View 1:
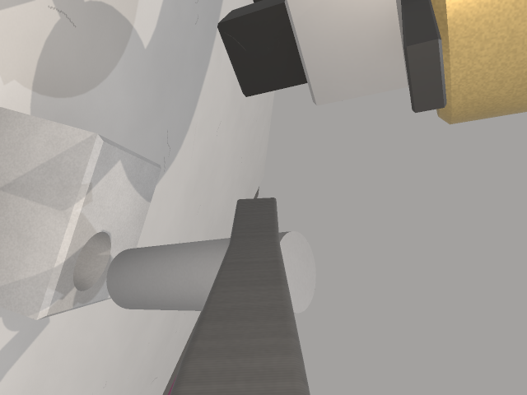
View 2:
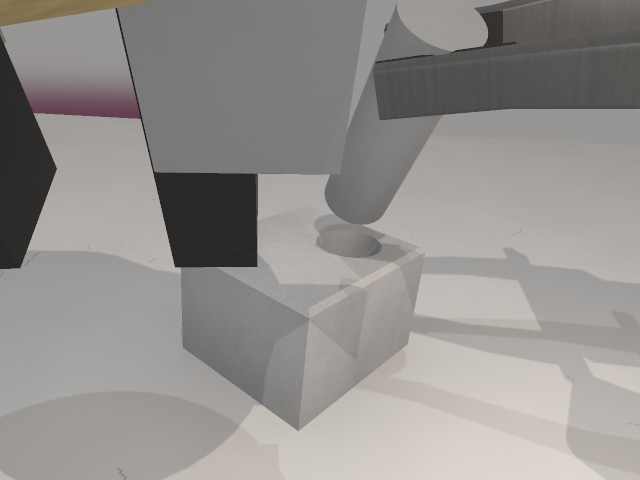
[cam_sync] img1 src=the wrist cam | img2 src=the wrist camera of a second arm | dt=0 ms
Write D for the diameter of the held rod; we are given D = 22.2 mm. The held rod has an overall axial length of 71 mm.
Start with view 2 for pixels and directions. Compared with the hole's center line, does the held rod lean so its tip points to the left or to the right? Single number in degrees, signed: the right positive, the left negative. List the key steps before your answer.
Tip at [355, 197]
50 mm back along its center line: [409, 87]
If it were straight, that would be at [375, 42]
The difference has a component of 36.6 px to the right
At about 3.55 px/mm, that's 36.6 / 3.55 = 10.3 mm
Its back end leans asin(10.3 / 50) = 12° that way, so its tip points to the left
So: -12

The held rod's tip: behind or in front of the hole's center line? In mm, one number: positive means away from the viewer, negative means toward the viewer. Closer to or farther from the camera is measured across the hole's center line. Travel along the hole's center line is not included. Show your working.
View 2: tip at [355, 197], hole at [349, 243]
View 1: tip at [132, 278], hole at [93, 261]
Let g be the gap along the axis, d the offset away from view 2's camera, and s the offset to the right in view 2
s ≈ 0.4 mm
In view 2 it looks 15.9 mm out along the axis: 0.91 g + 0.41 d = 15.9
In view 1 it looks 1.5 mm across the axis (down is positive): 0.7 d + 0.72 s = 1.5
Solving: g = 16.7 mm, d = 1.7 mm
So: 1.7

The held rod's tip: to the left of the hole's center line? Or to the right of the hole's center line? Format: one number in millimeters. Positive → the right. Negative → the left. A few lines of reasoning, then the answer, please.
Tip at [355, 197], hole at [349, 243]
Gap along the axis ≈ 16.7 mm
Pushed straight in, it lands at [350, 241]
Its miss has a component of 1.1 px to the right
Scale that way ≈ 2.82 px/mm
Offset = 1.1 / 2.82 = 0.4 mm
So: 0.4

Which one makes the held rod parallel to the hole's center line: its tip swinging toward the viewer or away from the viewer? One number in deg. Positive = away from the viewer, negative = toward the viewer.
-33

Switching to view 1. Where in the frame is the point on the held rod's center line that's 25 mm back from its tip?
[180, 276]

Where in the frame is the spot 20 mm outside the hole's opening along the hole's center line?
[141, 276]

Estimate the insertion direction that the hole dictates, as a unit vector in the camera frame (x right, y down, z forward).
[-0.95, -0.27, 0.14]

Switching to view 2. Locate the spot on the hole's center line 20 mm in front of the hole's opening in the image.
[355, 189]

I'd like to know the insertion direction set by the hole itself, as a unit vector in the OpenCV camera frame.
[-0.09, 0.91, 0.41]

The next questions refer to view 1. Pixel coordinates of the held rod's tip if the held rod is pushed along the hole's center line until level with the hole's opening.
[92, 265]

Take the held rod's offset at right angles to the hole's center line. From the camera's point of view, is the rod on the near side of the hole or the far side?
The far side.

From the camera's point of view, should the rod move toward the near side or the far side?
Toward the near side.
